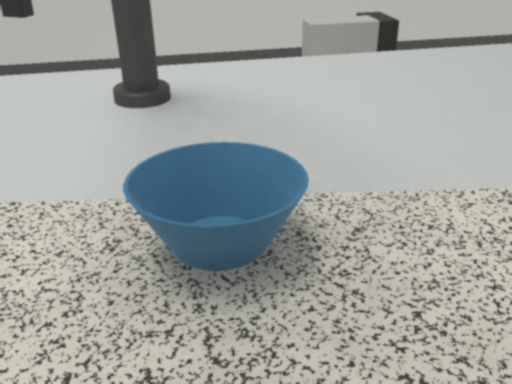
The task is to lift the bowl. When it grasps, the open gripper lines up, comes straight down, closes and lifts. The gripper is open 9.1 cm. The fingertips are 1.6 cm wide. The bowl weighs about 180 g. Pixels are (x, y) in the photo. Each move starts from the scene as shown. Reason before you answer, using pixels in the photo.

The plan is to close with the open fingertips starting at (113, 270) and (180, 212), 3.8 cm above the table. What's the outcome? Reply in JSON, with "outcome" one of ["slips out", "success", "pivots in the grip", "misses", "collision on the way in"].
Way in: clear.
The fingers overlap it by 2.8 cm from their tips.
Width at the pads: 2.5 cm
Once gripped, the pads press on it about 20° from head-on.
Weight: about 180 g
Center of mass: (218, 215), 6.9 cm horizontally from the middle of where it's gripped
That's more twist than the pads can resist.
Answer: {"outcome": "pivots in the grip"}

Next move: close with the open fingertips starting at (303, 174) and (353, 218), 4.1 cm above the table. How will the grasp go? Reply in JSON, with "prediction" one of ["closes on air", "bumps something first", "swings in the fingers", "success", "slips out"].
Way in: clear.
Between the pads: nothing. They close 0.9 cm to the side of it.
Answer: {"prediction": "closes on air"}
